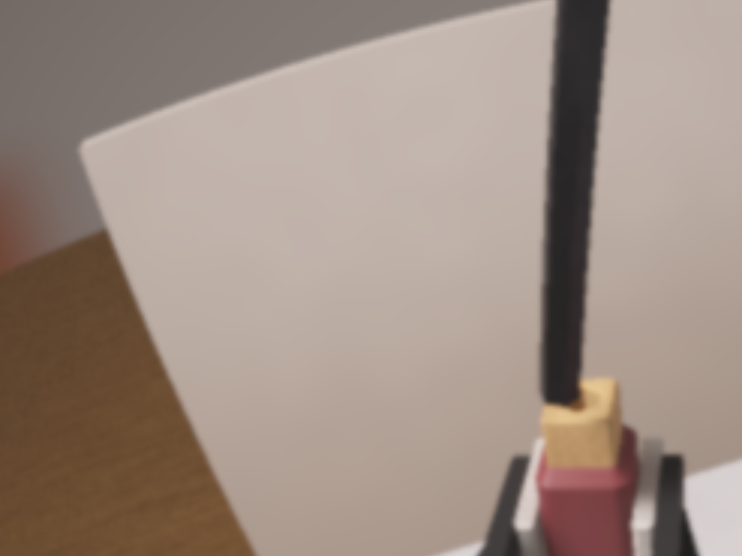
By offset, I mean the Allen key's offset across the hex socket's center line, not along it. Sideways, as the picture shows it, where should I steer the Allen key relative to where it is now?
Further right
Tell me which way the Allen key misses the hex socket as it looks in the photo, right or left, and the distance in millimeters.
Left, 2 millimeters
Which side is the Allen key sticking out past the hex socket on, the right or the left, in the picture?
left
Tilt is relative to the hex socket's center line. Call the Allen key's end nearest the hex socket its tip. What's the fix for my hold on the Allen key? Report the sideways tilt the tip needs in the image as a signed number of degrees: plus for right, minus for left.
7.2°
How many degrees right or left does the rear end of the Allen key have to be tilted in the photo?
7.2° left.
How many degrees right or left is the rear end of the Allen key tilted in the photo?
7.2° right.
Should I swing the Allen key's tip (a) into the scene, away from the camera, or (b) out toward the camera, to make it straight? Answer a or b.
b
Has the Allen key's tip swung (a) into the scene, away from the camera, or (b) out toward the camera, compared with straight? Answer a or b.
a
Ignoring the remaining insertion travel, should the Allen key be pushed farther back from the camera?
Yes.
